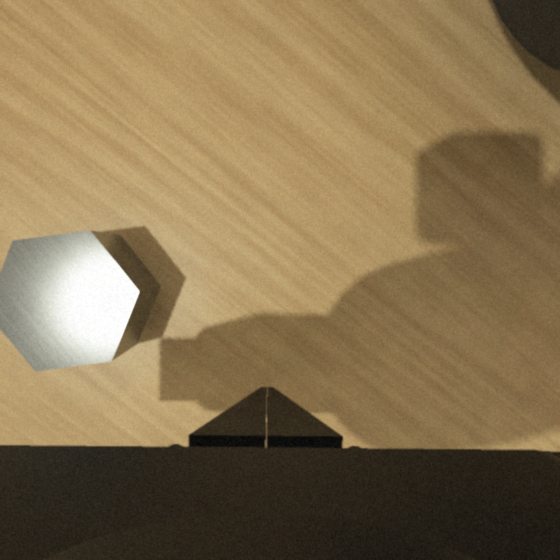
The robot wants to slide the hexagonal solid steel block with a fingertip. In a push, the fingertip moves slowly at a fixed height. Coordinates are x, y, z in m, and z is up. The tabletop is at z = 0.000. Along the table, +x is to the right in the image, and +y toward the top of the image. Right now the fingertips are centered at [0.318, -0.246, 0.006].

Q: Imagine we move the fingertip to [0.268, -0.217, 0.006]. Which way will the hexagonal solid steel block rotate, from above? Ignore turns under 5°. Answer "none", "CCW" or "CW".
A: none

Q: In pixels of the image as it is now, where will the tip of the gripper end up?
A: [125, 316]

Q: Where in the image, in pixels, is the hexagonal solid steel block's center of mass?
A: [81, 297]

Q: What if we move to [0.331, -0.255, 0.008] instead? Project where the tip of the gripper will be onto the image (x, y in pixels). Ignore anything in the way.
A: [304, 419]
